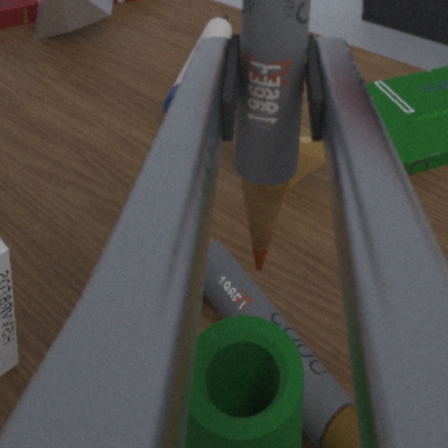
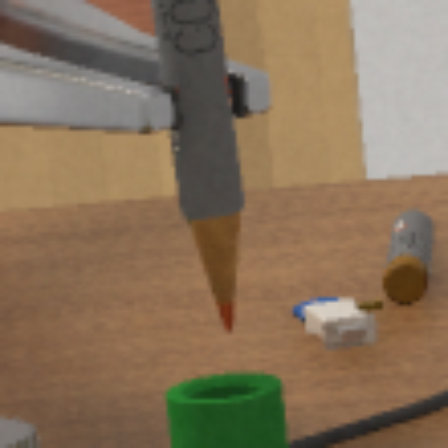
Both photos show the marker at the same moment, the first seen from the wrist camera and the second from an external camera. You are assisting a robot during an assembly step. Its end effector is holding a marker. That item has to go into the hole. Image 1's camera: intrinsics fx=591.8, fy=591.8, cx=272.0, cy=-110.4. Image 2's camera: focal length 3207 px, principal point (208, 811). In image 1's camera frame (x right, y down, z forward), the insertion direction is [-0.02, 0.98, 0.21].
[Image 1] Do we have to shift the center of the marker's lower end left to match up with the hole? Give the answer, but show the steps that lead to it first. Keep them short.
Lower end at (258, 268), hole at (242, 371)
Gap along the axis ≈ 14.5 mm
Pushed straight in, it lands at (257, 323)
Its miss has a component of 14.1 px right
Scale that way ≈ 4.71 px/mm
Offset = 14.1 / 4.71 = 3.0 mm
So: Yes
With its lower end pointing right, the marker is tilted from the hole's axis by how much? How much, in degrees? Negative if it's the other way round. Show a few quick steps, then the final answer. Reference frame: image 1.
Lower end at (258, 268)
50 mm back along its center line: (273, 54)
If it were straight, that would be at (263, 56)
The difference has a component of 9.9 px right
At about 5.04 px/mm, that's 9.9 / 5.04 = 2.0 mm
Its upper end leans asin(2.0 / 50) = 2° that way, so its lower end points left
So: -2
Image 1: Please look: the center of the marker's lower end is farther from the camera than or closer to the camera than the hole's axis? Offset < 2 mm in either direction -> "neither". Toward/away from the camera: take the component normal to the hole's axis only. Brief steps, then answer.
Image 1: lower end at (258, 268), hole at (242, 371)
Image 2: lower end at (229, 331), hole at (223, 388)
Let g be the gap along the axis, d the offset away from image 1's camera, and s the offset to the right in image 1
s ≈ 3.0 mm
In image 1 it looks 17.2 mm out along the axis: 0.62 g + 0.78 d - 0.01 s = 17.2
In image 2 it looks 11.4 mm out along the axis: 0.97 g - 0.22 d - 0.12 s = 11.4
Solving: g = 14.5 mm, d = 10.6 mm
So: Farther
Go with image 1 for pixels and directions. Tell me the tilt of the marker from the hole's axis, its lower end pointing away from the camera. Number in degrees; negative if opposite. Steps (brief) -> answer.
Lower end at (258, 268)
50 mm back along its center line: (273, 54)
If it were straight, that would be at (263, 56)
The difference has a component of 1.7 px farther from the camera
At about 2.46 px/mm, that's 1.7 / 2.46 = 0.7 mm
Its upper end leans asin(0.7 / 50) = 1° that way, so its lower end points closer to the camera
So: -1
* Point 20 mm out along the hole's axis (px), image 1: (244, 289)
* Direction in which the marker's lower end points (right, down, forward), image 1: [-0.06, 0.98, 0.20]
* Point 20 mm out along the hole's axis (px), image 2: (213, 295)
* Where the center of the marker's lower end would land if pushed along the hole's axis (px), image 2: (236, 399)
